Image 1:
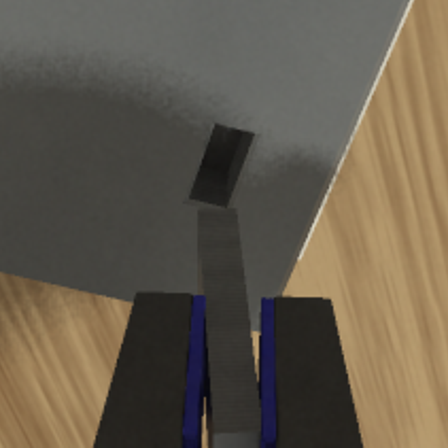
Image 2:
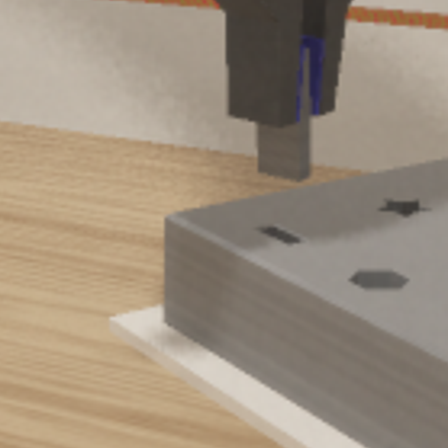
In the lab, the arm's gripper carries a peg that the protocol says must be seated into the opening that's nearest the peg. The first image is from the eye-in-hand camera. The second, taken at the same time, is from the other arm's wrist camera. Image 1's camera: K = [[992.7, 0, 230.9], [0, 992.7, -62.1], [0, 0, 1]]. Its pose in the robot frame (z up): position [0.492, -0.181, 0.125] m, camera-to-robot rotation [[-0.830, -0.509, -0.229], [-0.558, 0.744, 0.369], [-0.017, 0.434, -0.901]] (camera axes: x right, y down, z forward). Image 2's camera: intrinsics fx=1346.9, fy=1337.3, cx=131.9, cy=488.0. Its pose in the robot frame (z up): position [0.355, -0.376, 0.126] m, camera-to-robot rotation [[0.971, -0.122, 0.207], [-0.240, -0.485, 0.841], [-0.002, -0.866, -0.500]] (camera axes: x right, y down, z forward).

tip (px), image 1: (216, 247)
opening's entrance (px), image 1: (220, 169)
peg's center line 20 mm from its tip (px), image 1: (231, 411)
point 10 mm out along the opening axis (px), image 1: (218, 227)
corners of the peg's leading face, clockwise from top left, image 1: (197, 209), (236, 208), (234, 283), (197, 284)
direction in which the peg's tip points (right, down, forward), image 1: [-0.08, -0.46, 0.88]
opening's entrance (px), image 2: (281, 233)
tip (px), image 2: (284, 174)
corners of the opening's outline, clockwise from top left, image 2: (256, 228), (274, 224), (307, 239), (289, 243)
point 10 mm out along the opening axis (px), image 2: (284, 188)
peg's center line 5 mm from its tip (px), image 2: (283, 151)
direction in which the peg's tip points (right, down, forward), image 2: [0.09, 0.84, 0.54]
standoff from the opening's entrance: 13 mm
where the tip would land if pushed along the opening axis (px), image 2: (281, 233)
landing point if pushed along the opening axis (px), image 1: (219, 170)
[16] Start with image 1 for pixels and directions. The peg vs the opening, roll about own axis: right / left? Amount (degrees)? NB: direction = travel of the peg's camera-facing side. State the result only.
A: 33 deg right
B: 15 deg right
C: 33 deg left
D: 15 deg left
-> D
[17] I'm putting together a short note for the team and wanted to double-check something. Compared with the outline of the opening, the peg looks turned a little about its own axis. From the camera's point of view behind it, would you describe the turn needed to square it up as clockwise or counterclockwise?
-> Clockwise
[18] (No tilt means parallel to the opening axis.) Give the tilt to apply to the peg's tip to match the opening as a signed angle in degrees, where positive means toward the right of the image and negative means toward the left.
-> +6°
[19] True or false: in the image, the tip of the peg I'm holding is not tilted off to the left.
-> False
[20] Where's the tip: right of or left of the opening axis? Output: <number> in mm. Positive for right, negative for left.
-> 0
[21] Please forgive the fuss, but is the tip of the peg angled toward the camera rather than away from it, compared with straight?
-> Yes
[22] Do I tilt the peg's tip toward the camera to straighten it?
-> No.
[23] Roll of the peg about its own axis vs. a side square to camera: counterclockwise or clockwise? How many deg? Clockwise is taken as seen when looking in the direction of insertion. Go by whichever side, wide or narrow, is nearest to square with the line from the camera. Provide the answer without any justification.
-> clockwise, 5 deg
